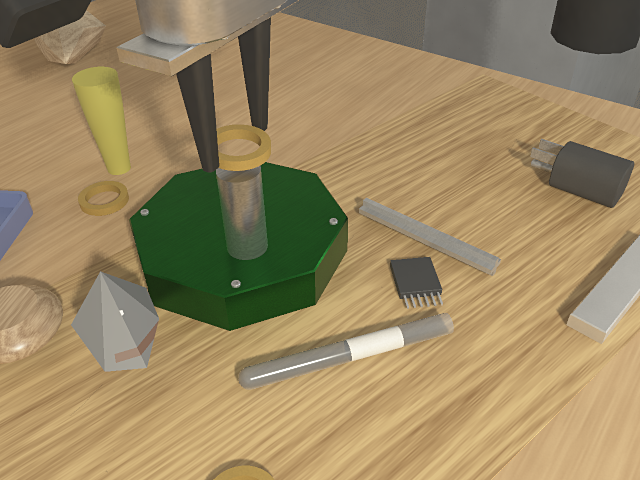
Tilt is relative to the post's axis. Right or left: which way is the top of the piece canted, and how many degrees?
Right, 3 degrees

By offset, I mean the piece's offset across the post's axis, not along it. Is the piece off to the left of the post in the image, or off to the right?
It's off to the right.

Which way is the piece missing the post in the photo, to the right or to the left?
It's missing it to the right.

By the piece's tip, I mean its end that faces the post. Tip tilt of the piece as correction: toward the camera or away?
As correction, the tip should be tilted 2° toward the camera.

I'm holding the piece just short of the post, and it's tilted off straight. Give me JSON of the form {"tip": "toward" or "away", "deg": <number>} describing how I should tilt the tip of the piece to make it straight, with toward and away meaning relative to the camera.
{"tip": "toward", "deg": 2}
